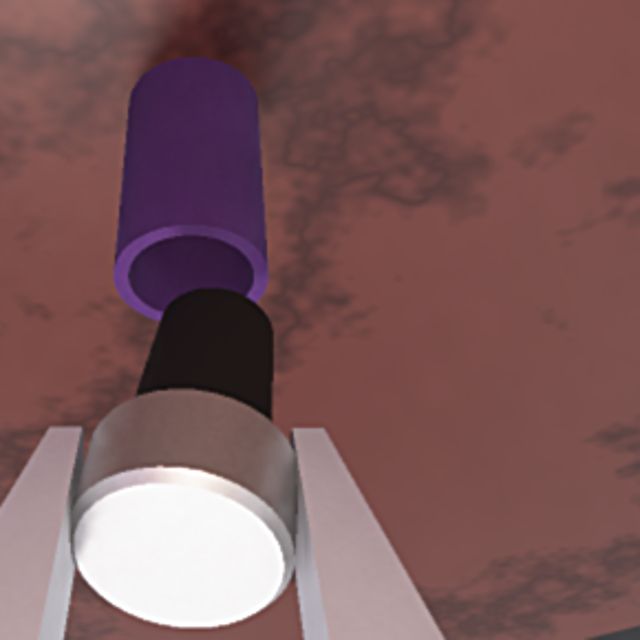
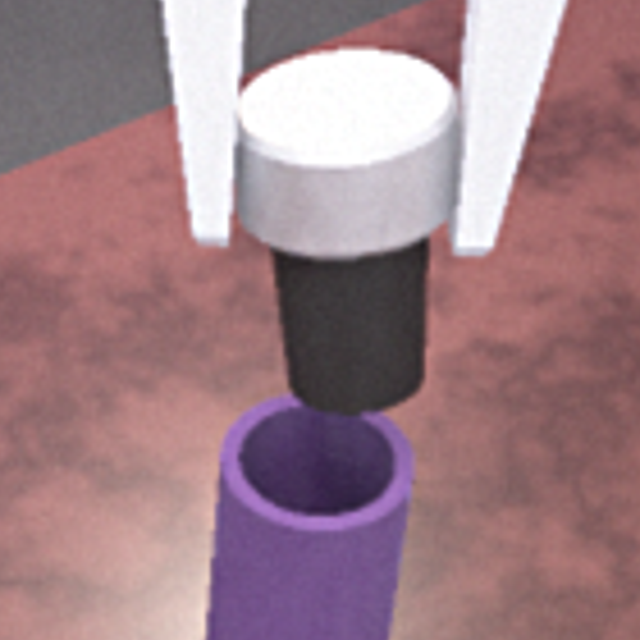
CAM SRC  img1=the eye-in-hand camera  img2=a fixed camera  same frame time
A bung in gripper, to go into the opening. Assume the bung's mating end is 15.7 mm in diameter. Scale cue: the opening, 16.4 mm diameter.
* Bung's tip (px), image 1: (216,333)
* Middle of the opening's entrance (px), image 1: (191,277)
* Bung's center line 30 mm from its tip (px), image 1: (180,543)
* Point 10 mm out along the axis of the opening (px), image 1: (190,341)
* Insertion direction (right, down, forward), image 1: [-0.01, -0.65, 0.76]
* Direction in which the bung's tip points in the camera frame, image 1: [0.11, -0.47, 0.88]
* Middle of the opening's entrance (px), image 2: (317,460)
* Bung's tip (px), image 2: (356,378)
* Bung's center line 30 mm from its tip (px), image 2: (343,116)
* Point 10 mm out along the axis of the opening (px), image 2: (325,391)
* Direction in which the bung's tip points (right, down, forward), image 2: [0.14, 0.79, 0.60]
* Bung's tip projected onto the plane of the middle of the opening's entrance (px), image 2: (347,448)
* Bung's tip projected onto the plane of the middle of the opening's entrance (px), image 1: (215,268)
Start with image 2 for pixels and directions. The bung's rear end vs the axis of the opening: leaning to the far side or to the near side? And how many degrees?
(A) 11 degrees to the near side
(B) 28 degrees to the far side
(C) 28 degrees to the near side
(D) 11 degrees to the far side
D
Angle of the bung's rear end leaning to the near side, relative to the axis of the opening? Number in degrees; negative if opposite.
-11
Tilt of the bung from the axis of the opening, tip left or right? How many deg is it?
Right, 8 degrees
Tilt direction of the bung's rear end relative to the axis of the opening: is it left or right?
Left
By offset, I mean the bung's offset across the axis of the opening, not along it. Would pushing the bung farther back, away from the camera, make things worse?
Yes
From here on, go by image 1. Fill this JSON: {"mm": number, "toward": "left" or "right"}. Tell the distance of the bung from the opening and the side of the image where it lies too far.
{"mm": 3.2, "toward": "right"}
